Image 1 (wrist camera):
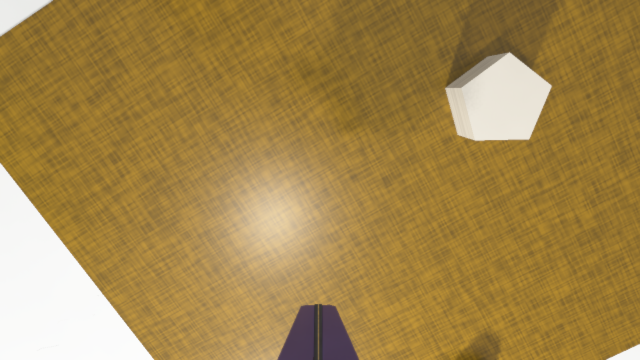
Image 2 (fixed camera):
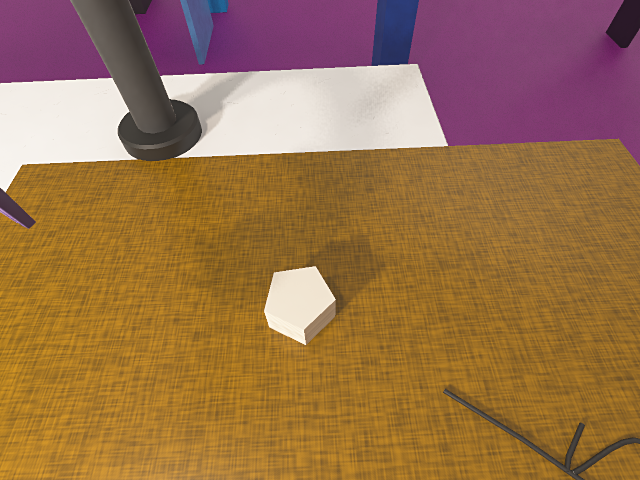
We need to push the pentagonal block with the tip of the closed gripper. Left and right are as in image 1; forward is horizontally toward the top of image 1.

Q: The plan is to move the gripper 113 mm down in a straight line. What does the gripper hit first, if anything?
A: Nothing
